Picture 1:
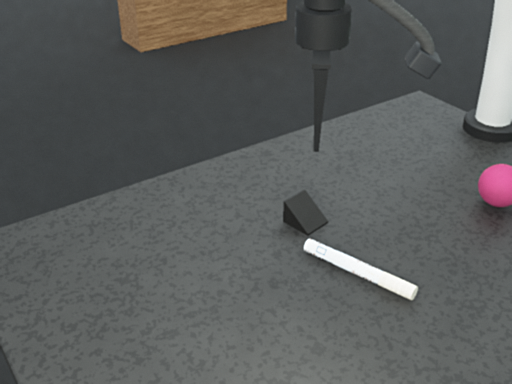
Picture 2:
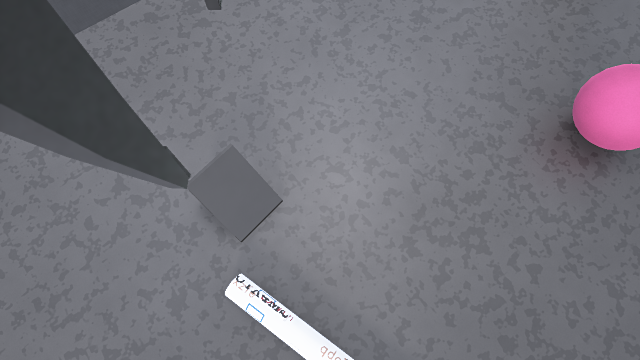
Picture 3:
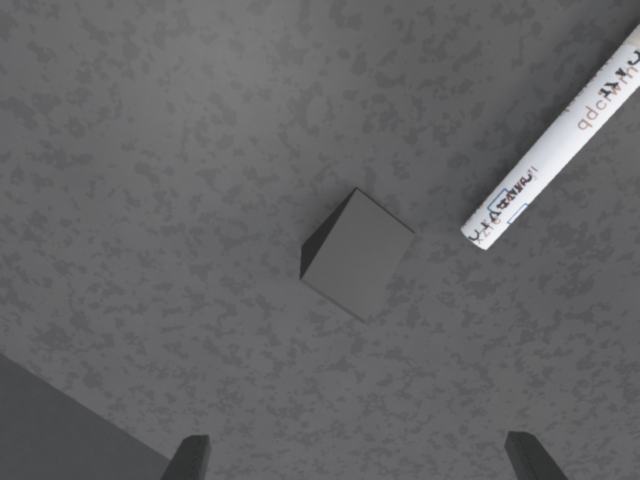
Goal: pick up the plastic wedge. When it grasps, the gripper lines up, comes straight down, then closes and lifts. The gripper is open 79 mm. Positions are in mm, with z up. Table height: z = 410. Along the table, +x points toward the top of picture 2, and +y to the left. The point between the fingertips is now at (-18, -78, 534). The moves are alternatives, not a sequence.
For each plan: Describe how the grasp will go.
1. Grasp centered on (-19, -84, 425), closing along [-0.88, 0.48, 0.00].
It slips out as the fingers close.
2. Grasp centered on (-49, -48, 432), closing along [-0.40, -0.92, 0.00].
The fingers miss it, and close on air.
